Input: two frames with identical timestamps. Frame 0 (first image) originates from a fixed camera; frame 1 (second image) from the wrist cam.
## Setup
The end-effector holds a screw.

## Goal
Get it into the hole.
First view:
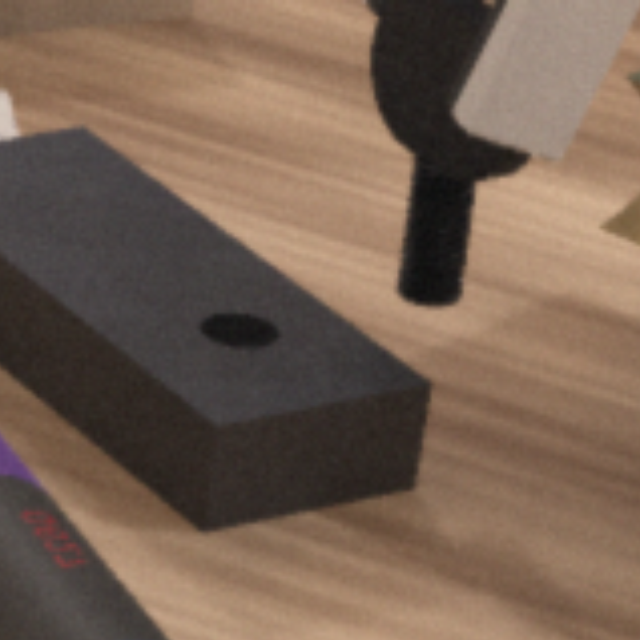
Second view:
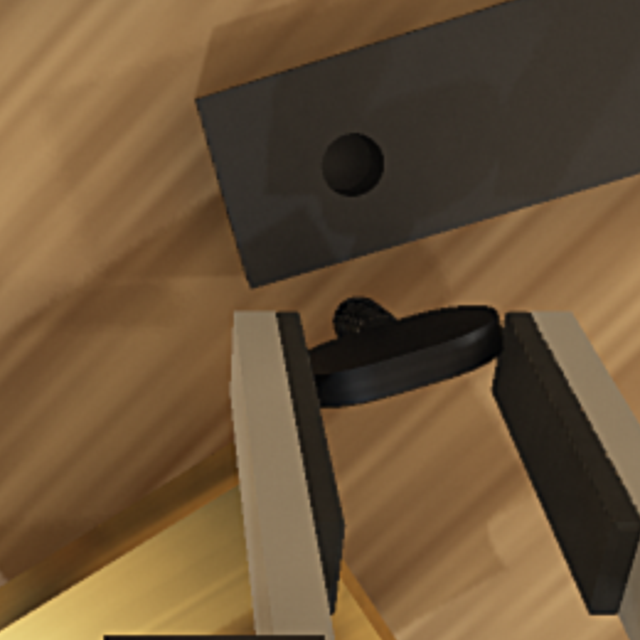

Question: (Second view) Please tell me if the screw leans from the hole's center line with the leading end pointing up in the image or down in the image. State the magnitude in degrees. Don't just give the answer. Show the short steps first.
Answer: Leading end at (357,320)
20 mm back along its center line: (396,356)
If it were straight, that would be at (389,359)
The difference has a component of 3.3 px up in the image
At about 9.93 px/mm, that's 3.3 / 9.93 = 0.3 mm
Its back end leans asin(0.3 / 20) = 1° that way, so its leading end points down in the image
Answer: 1° down
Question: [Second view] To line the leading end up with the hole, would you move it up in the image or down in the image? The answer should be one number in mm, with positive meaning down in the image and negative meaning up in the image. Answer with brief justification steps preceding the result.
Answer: Leading end at (357,320), hole at (353,165)
Gap along the axis ≈ 2.5 mm
Pushed straight in, it lands at (354,316)
Its miss has a component of 151.7 px down in the image
Scale that way ≈ 8.72 px/mm
Offset = 151.7 / 8.72 = 17.4 mm
Answer: -17.4
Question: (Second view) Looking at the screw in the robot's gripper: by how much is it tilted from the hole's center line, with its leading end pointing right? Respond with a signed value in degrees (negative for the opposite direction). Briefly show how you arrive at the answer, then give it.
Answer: Leading end at (357,320)
20 mm back along its center line: (396,356)
If it were straight, that would be at (389,359)
The difference has a component of 6.6 px right
At about 10.18 px/mm, that's 6.6 / 10.18 = 0.6 mm
Its back end leans asin(0.6 / 20) = 2° that way, so its leading end points left
Answer: -2
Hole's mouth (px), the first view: (239,330)
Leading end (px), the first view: (428,295)
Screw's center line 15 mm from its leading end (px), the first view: (449,136)
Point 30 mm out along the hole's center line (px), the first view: (284,10)
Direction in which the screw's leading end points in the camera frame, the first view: [-0.03, 0.84, 0.54]
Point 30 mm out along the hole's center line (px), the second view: (405,186)
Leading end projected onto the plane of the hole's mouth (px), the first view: (424,320)
